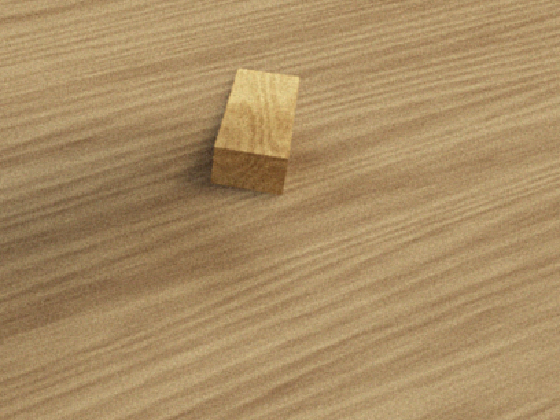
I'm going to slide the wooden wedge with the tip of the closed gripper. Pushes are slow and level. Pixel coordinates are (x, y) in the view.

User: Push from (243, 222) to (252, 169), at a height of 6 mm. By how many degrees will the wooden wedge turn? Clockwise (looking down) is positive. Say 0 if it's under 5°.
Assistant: 0
